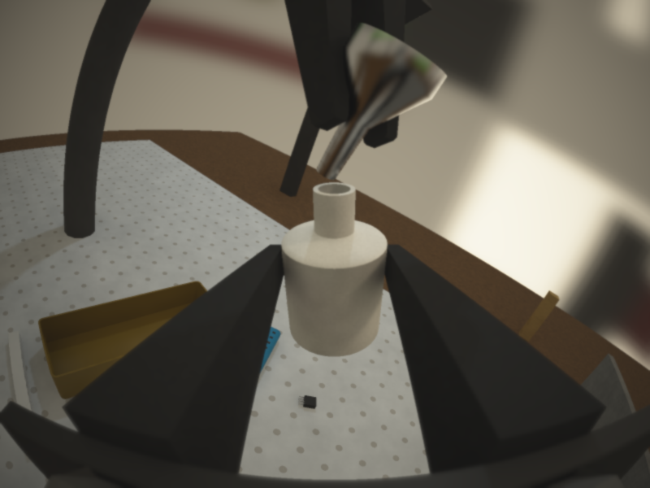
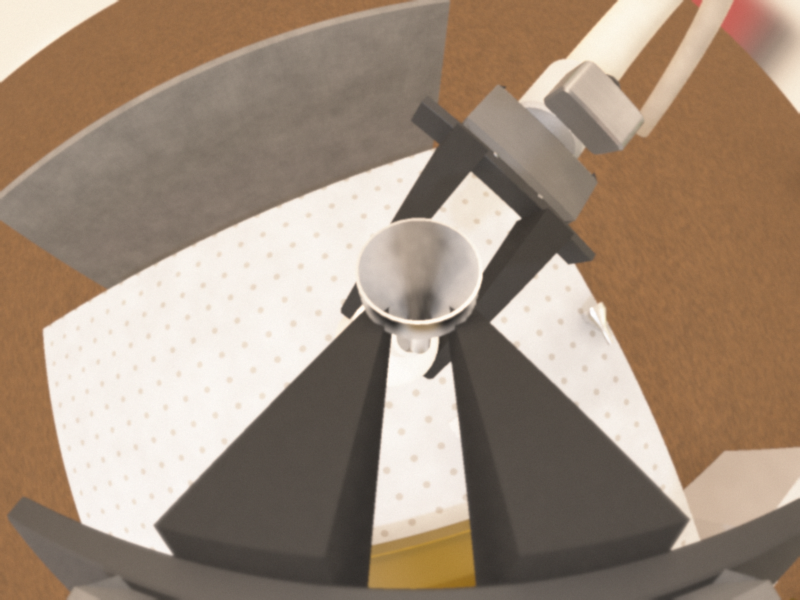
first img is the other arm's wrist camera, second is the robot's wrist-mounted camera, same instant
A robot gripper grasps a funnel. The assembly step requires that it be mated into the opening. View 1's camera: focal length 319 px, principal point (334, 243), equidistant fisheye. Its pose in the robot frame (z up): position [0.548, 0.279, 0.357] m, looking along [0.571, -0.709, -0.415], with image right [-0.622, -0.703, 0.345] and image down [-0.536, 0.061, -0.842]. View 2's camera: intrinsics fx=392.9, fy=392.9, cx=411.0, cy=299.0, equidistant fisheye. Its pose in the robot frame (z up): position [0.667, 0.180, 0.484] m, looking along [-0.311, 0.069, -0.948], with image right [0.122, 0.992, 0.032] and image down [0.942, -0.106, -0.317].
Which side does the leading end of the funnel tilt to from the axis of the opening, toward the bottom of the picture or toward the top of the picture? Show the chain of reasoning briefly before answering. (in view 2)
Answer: Leading end at (419, 344)
50 mm back along its center line: (418, 277)
If it were straight, that would be at (480, 339)
The difference has a component of 68.7 px toward the top of the picture
At about 3.42 px/mm, that's 68.7 / 3.42 = 20.1 mm
Its back end leans asin(20.1 / 50) = 24° that way, so its leading end points toward the bottom of the picture
=> Down
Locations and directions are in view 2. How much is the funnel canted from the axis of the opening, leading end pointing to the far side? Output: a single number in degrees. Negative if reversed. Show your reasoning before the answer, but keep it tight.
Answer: Leading end at (419, 344)
50 mm back along its center line: (418, 277)
If it were straight, that would be at (480, 339)
The difference has a component of 45.1 px to the near side
At about 3.1 px/mm, that's 45.1 / 3.1 = 14.5 mm
Its back end leans asin(14.5 / 50) = 17° that way, so its leading end points to the far side
=> 17
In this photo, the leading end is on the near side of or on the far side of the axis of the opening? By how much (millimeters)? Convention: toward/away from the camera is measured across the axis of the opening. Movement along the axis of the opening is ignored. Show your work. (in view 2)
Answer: View 2: leading end at (419, 344), opening at (410, 337)
View 1: leading end at (326, 173), opening at (334, 188)
Let g be the gap along the axis, d the offset away from view 2's camera, and s the offset downward in view 2
s ≈ 3.1 mm
In view 2 it looks 3.3 mm out along the axis: 0.33 g + 0.94 d - 0.03 s = 3.3
In view 1 it looks 6.0 mm out along the axis: 0.95 g - 0.21 d + 0.23 s = 6.0
Solving: g = 5.9 mm, d = 1.5 mm
=> Far side, 1.5 mm
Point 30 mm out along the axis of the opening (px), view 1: (334, 112)
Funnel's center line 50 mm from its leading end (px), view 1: (394, 62)
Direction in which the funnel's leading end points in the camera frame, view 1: [-0.48, 0.72, 0.50]
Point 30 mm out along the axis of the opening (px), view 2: (439, 333)
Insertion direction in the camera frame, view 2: [-0.33, 0.13, 0.93]
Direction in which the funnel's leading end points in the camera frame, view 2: [0.02, 0.50, 0.87]
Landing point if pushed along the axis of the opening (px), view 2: (414, 344)
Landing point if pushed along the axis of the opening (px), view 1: (326, 187)
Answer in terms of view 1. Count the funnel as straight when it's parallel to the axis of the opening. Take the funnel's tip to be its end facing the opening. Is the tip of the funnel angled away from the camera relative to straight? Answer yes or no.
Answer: yes
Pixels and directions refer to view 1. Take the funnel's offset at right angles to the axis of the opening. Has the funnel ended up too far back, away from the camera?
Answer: Yes
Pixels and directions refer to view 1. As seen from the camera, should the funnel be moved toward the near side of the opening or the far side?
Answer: near
